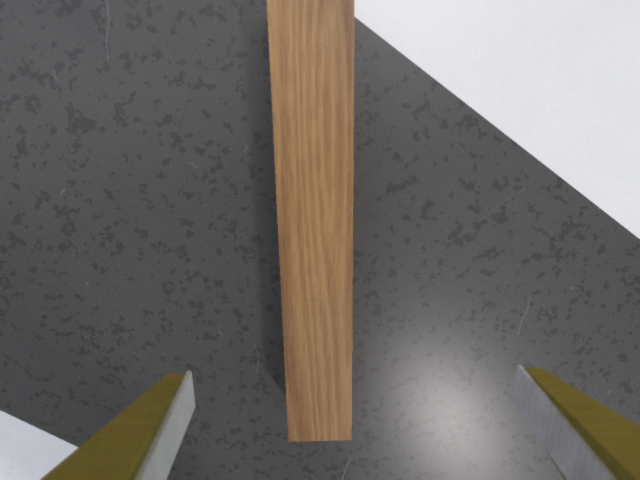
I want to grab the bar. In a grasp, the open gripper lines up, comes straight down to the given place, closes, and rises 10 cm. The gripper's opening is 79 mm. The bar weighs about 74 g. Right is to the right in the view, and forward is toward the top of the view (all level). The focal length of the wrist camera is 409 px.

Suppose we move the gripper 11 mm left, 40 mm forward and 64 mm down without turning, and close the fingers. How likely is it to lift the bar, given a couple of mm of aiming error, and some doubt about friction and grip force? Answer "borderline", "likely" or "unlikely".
borderline

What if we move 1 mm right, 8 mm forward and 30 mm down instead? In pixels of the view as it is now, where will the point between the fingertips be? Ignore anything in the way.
[349, 301]

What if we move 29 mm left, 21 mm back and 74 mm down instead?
[268, 319]

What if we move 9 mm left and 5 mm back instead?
[317, 404]

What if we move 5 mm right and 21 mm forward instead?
[378, 309]

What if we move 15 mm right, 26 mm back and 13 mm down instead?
[399, 431]
